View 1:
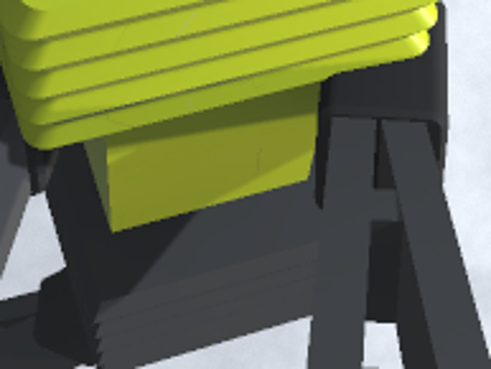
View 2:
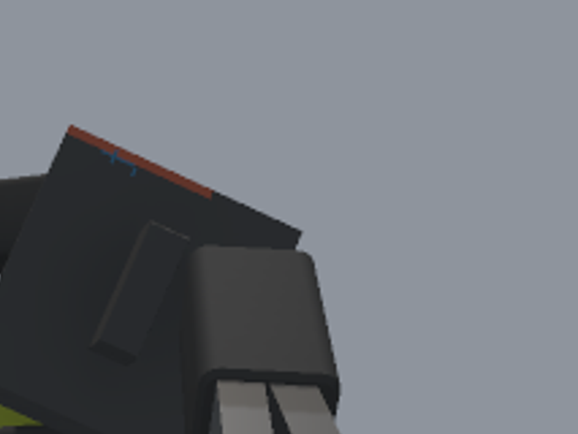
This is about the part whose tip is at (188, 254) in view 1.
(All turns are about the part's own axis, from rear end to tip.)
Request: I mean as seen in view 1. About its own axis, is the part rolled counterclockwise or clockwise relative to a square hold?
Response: counterclockwise

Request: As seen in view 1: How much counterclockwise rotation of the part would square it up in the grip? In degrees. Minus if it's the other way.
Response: -24
